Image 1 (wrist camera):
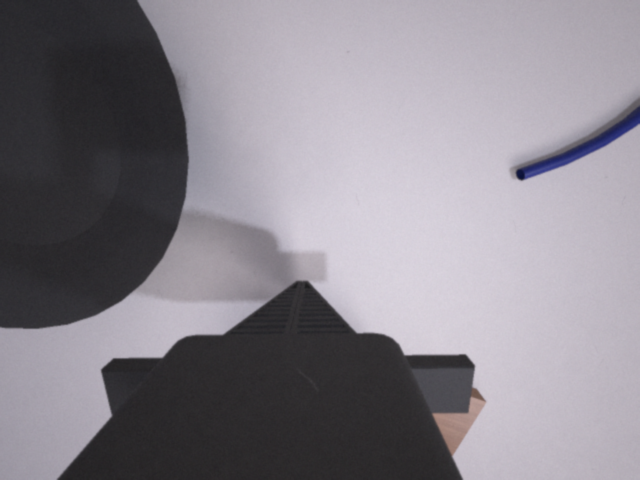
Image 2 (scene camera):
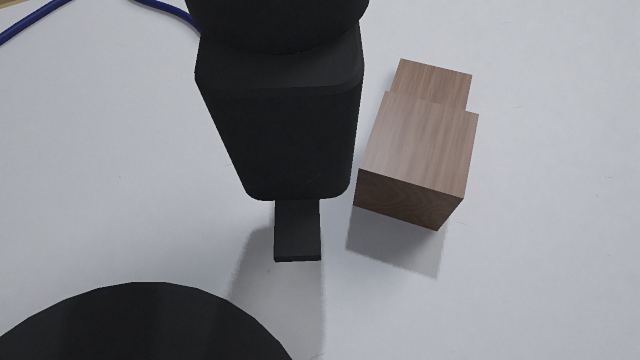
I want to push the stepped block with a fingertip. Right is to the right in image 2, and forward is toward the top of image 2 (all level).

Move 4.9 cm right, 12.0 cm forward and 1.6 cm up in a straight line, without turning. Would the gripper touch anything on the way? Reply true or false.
false
